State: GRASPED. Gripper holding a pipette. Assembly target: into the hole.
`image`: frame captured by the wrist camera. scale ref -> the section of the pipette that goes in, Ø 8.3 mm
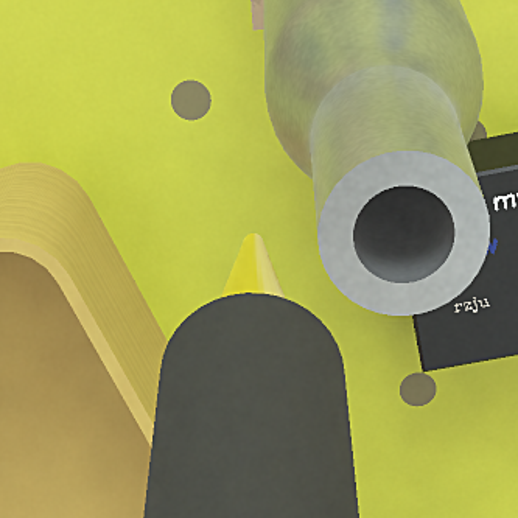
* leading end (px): (253, 242)
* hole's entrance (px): (403, 235)
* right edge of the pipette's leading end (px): (263, 241)
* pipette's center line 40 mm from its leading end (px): (251, 459)
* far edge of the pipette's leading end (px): (254, 252)
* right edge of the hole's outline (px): (454, 229)
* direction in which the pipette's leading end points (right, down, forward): [-0.01, -0.52, 0.86]
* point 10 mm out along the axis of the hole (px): (412, 276)
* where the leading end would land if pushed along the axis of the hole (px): (253, 211)
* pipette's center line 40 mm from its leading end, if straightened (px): (251, 459)
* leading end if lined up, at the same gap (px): (410, 267)
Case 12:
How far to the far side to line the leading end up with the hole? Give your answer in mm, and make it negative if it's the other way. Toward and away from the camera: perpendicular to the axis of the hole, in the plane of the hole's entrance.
+4
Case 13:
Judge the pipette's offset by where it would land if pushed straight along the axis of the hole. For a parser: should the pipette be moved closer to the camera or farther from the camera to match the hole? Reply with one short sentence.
It should be moved farther from the camera.
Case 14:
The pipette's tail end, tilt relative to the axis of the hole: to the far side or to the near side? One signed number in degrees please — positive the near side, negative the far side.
0.0
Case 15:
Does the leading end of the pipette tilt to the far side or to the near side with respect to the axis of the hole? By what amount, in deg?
0.0 degrees
